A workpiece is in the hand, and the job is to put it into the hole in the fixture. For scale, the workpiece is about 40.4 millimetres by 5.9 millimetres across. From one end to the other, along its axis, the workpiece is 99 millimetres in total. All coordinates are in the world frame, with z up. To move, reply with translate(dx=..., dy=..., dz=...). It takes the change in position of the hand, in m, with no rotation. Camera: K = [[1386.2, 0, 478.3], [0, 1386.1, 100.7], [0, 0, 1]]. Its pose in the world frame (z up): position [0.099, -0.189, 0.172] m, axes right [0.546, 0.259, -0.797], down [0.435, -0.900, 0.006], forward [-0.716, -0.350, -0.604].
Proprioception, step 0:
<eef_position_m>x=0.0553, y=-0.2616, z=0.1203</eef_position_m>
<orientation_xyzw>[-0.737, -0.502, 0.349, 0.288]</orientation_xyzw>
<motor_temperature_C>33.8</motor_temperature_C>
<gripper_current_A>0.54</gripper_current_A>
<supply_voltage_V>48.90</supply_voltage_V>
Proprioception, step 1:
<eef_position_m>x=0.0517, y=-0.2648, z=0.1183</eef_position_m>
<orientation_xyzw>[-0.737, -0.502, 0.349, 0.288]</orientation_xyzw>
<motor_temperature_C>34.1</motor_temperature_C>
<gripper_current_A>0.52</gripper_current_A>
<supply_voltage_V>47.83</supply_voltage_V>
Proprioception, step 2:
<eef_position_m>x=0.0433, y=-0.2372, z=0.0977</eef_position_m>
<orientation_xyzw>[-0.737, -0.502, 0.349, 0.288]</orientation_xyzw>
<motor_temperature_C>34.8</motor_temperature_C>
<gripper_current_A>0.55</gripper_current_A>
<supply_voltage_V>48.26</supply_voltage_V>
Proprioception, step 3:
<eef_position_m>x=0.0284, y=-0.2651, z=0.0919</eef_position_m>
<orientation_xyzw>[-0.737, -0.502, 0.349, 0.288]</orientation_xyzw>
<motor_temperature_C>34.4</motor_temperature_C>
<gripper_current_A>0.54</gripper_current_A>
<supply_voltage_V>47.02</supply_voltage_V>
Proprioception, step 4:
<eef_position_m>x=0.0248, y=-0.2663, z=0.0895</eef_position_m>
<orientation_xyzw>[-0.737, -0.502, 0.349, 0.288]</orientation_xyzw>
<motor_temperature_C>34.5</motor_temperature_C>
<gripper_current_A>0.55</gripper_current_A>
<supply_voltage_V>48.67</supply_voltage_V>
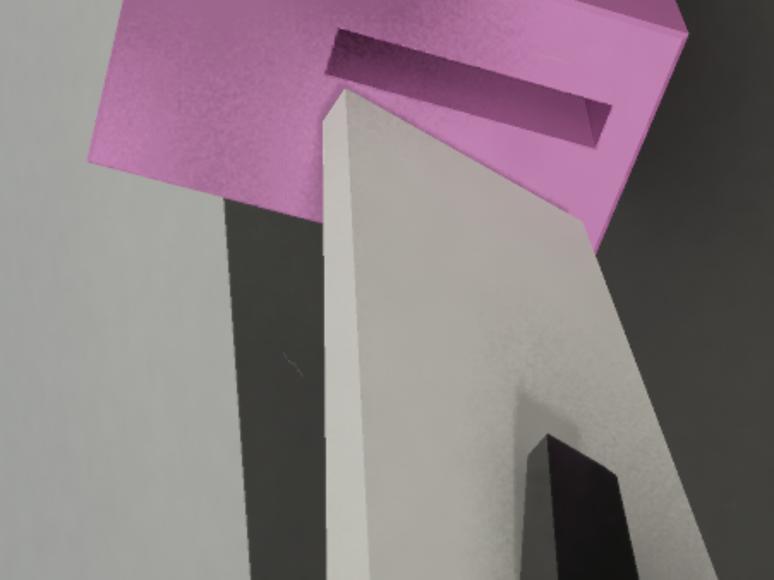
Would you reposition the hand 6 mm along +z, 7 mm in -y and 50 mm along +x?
translate(dx=0.0500, dy=-0.0070, dz=0.0060)
